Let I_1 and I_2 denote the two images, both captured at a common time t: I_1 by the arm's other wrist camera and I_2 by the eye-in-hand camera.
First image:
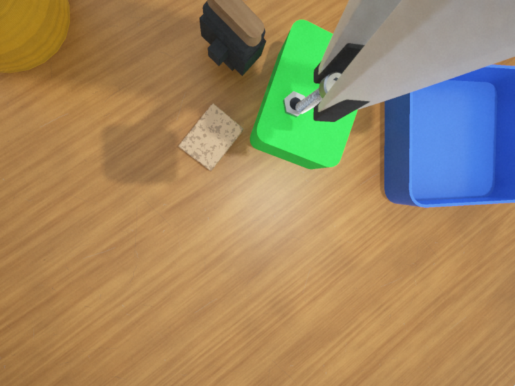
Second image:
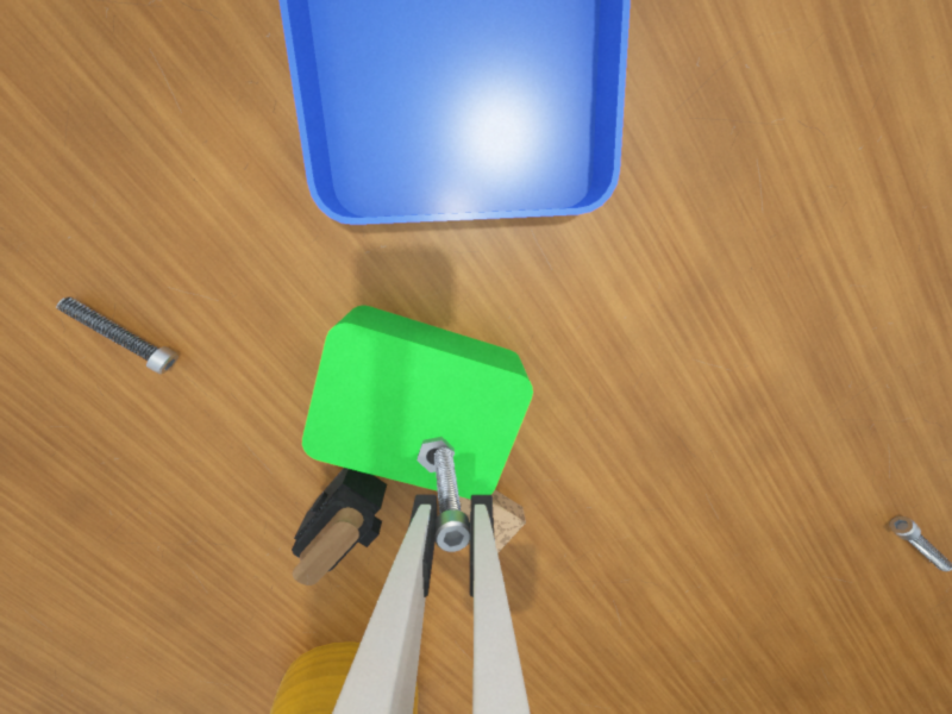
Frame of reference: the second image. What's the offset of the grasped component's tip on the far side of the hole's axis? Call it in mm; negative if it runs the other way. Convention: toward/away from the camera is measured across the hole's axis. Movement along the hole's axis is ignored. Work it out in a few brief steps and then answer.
The second image: tip at (443, 455), hole at (435, 456)
The first image: tip at (300, 107), hole at (295, 103)
Let g be the gap along the axis, d the offset away from the second image's camera, and s the offset to the right in the second image
s ≈ 3.3 mm
In the second image it looks -0.9 mm out along the axis: 0.53 g + 0.85 d - 0.01 s = -0.9
In the first image it looks 0.9 mm out along the axis: 0.43 g - 0.58 d - 0.69 s = 0.9
Solving: g = 3.3 mm, d = -3.1 mm
So: -3.1

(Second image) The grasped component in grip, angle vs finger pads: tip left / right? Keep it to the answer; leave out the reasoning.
Left

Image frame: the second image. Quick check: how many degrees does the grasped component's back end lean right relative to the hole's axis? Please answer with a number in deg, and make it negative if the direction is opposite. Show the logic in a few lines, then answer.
Tip at (443, 455)
50 mm back along its center line: (453, 536)
If it were straight, that would be at (438, 535)
The difference has a component of 14.4 px right
At about 3.01 px/mm, that's 14.4 / 3.01 = 4.8 mm
Its back end leans asin(4.8 / 50) = 6° that way, so its tip points left
So: 6

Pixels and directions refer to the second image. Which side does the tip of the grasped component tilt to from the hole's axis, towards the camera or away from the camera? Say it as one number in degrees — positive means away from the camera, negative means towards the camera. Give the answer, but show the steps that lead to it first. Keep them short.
Tip at (443, 455)
50 mm back along its center line: (453, 536)
If it were straight, that would be at (438, 535)
The difference has a component of 0.9 px away from the camera
At about 2.46 px/mm, that's 0.9 / 2.46 = 0.4 mm
Its back end leans asin(0.4 / 50) = 0° that way
So: 0
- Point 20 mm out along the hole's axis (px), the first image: (306, 93)
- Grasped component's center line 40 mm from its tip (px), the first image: (326, 91)
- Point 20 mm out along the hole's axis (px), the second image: (433, 483)
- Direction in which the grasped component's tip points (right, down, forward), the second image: [-0.14, -0.33, 0.93]
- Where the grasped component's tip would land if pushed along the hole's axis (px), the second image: (443, 451)
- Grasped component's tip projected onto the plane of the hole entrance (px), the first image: (299, 109)
